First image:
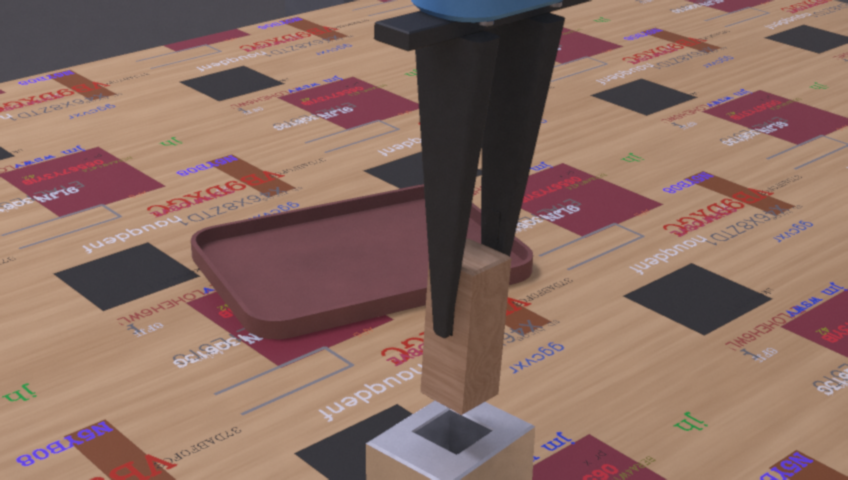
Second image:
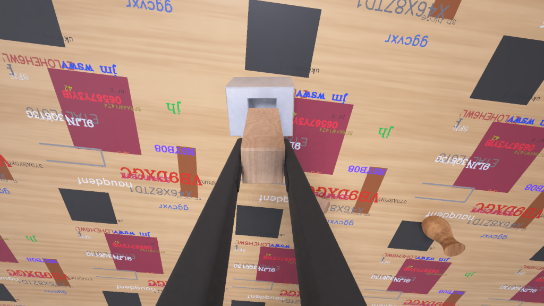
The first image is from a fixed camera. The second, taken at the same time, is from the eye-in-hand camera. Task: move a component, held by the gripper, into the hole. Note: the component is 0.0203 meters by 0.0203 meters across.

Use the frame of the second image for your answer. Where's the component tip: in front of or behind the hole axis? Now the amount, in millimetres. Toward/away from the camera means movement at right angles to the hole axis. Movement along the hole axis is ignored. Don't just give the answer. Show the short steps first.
The second image: tip at (263, 121), hole at (262, 112)
The first image: tip at (459, 395), hole at (453, 430)
Let g be the gap along the axis, d the offset away from the second image's camera, and s the offset to the right in the second image
s ≈ 1.2 mm
In the second image it looks 6.2 mm out along the axis: 0.32 g + 0.95 d - 0.01 s = 6.2
In the first image it looks 12.7 mm out along the axis: 0.82 g - 0.42 d + 0.39 s = 12.7
Solving: g = 15.6 mm, d = 1.3 mm
Answer: 1.3 mm behind

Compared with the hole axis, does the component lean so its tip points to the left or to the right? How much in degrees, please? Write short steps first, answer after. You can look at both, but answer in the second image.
Tip at (263, 121)
50 mm back along its center line: (263, 159)
If it were straight, that would be at (259, 156)
The difference has a component of 3.9 px to the right
At about 1.99 px/mm, that's 3.9 / 1.99 = 2.0 mm
Its tail end leans asin(2.0 / 50) = 2° that way, so its tip points to the left
Answer: 2° left

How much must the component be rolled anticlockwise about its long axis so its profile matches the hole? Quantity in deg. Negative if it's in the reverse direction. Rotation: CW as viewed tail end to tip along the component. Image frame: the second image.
+2

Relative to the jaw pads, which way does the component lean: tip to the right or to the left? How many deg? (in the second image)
0°
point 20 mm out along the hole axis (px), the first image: (454, 384)
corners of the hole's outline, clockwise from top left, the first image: (413, 431), (450, 407), (492, 429), (456, 453)
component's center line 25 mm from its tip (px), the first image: (464, 336)
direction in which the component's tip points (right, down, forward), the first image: [-0.06, 0.90, 0.44]
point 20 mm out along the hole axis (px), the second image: (261, 121)
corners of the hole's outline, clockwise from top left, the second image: (248, 98), (276, 98), (276, 125), (249, 125)
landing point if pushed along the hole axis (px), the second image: (264, 114)
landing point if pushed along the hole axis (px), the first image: (458, 430)

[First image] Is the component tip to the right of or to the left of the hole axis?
right

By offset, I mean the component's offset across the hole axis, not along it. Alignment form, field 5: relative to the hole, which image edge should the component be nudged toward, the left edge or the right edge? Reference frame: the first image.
Left edge
